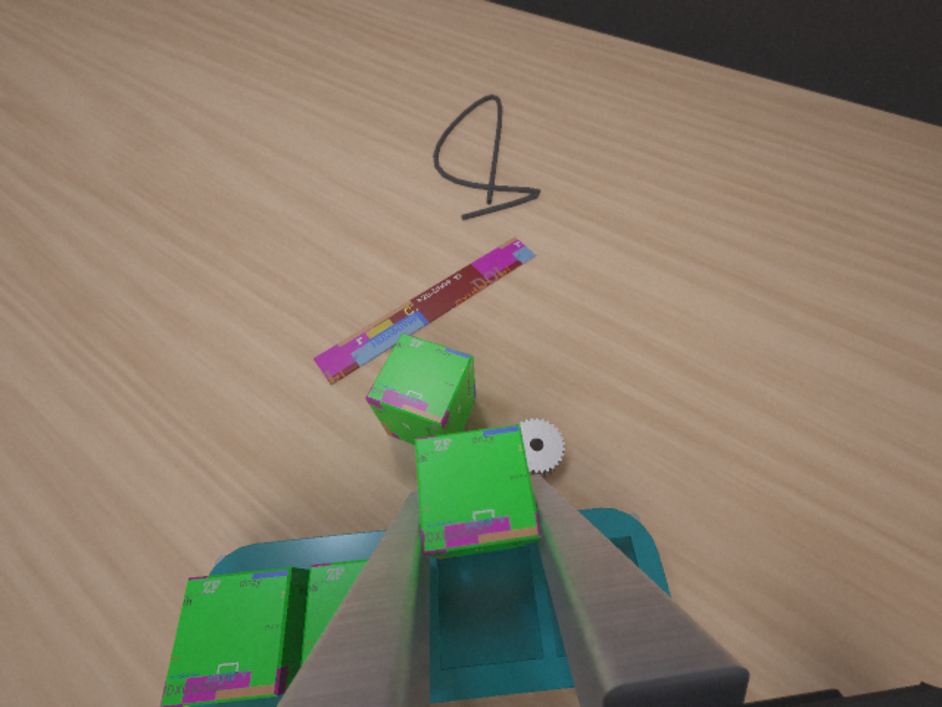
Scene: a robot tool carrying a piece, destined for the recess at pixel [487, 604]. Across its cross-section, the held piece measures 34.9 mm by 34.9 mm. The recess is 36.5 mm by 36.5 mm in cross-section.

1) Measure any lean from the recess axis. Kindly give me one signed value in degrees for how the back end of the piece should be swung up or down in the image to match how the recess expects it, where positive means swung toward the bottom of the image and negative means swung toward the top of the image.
-3.0°
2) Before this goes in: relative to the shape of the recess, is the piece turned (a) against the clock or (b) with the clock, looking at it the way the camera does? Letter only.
a
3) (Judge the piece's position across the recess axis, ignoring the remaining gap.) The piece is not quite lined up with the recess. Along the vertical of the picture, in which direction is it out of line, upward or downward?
Upward
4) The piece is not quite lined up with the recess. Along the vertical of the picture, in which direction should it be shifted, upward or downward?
Downward
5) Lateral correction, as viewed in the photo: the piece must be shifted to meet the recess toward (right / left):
Right
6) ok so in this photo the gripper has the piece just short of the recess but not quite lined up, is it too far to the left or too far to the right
too far to the left
